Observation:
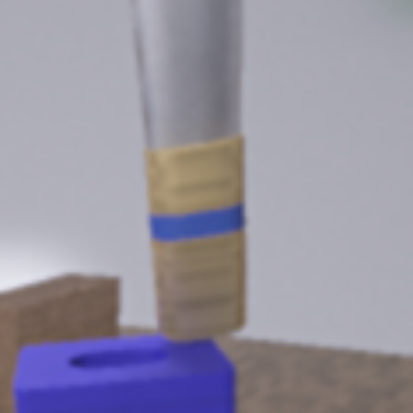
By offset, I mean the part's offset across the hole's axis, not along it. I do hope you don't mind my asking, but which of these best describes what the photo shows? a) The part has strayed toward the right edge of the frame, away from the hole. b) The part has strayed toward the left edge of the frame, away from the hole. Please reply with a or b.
a
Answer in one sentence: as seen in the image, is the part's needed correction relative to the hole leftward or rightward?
Its needed correction is leftward.
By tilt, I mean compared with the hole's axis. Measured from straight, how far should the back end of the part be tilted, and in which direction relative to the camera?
9°, away from the camera
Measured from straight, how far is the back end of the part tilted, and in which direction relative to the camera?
9°, toward the camera
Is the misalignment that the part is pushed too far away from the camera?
Yes
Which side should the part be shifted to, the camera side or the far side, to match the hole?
The camera side, 5.6 mm.
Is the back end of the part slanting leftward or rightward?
It slants leftward.
